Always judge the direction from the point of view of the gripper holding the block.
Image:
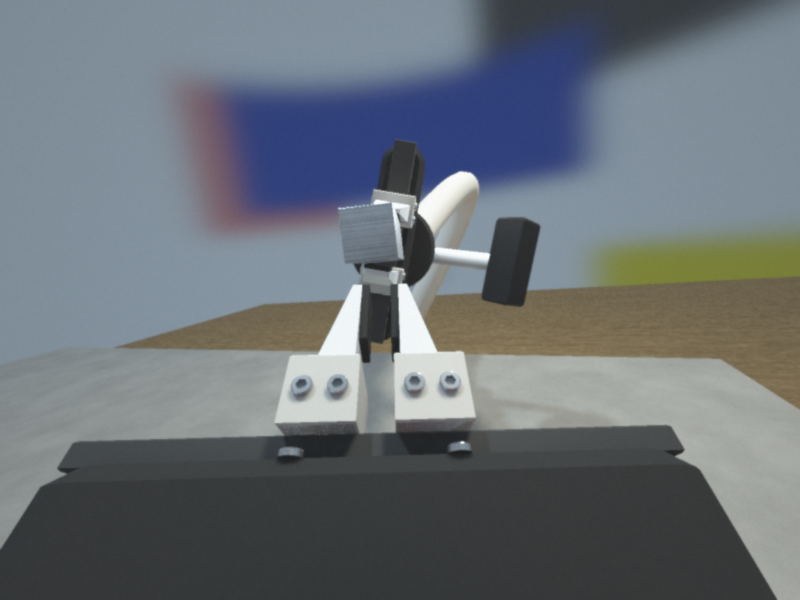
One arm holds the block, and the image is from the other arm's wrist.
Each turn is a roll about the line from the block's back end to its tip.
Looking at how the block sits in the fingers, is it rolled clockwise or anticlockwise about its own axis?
clockwise

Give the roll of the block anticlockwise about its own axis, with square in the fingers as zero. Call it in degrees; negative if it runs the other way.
-16
